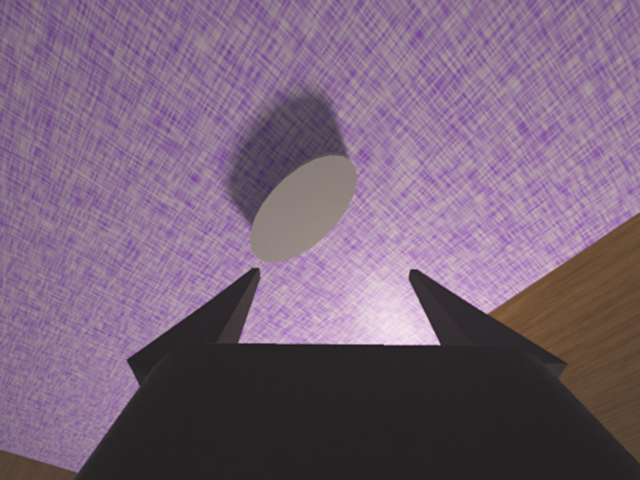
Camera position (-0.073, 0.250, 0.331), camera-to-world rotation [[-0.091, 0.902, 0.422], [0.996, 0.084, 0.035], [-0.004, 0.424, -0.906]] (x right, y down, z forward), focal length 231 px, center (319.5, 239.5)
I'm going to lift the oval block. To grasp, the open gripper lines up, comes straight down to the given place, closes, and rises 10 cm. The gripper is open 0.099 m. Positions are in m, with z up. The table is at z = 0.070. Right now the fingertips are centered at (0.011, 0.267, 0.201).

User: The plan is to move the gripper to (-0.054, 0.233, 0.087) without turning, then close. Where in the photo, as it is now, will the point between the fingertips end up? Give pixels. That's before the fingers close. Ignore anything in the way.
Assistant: (302, 151)

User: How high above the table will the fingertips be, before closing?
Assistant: 0.017 m

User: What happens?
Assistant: A finger catches its edge, and pushes it aside.
